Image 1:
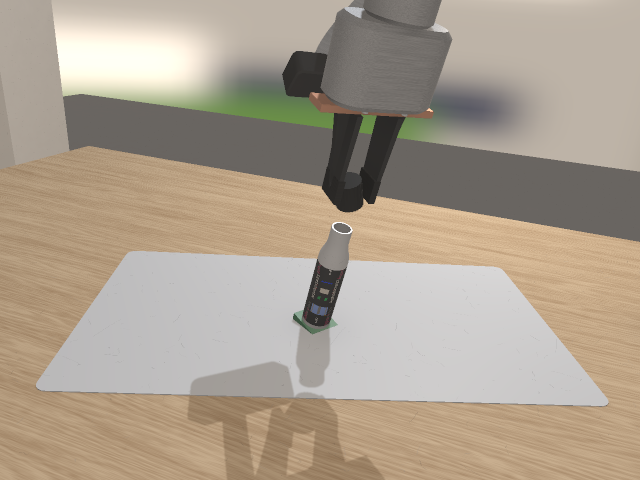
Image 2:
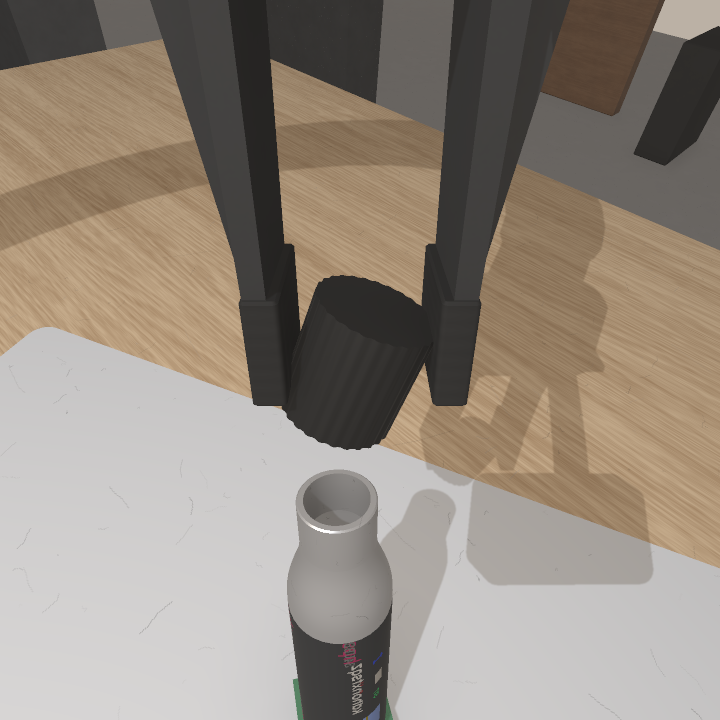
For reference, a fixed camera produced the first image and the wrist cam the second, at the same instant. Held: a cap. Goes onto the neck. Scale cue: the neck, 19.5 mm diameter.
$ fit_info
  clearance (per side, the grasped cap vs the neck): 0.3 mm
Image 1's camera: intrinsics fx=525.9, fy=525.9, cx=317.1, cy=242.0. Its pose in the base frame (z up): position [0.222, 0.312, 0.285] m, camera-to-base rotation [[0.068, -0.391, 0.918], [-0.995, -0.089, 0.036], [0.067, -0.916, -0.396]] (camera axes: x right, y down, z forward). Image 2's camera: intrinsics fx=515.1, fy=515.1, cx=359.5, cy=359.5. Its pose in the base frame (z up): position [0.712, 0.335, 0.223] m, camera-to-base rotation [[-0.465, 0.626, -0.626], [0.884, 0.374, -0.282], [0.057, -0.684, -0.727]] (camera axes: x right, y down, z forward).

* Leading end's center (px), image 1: (349, 203)
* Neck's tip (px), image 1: (342, 228)
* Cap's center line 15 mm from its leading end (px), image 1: (348, 189)
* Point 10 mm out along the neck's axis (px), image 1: (344, 218)
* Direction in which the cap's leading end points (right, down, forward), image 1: [0.11, 0.74, 0.67]
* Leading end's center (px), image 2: (335, 407)
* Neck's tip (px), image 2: (336, 498)
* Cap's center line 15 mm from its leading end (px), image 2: (360, 350)
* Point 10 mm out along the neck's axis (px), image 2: (335, 467)
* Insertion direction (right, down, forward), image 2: [0.00, 0.84, 0.55]
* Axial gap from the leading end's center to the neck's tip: 26.4 mm
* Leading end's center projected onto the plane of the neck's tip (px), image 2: (338, 494)
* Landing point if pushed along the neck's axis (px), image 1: (342, 228)
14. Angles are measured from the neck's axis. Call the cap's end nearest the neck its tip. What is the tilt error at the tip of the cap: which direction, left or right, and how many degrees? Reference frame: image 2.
Left, 20.1°
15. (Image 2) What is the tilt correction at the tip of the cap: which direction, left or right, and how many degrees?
Right, 20.1°
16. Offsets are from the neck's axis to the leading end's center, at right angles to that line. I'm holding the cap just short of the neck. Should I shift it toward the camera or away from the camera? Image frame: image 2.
I should shift it toward the camera.
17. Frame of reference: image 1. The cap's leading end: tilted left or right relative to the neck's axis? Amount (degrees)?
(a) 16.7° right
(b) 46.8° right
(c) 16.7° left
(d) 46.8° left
a
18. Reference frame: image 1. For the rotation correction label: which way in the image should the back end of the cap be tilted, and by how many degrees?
Right, 16.7°
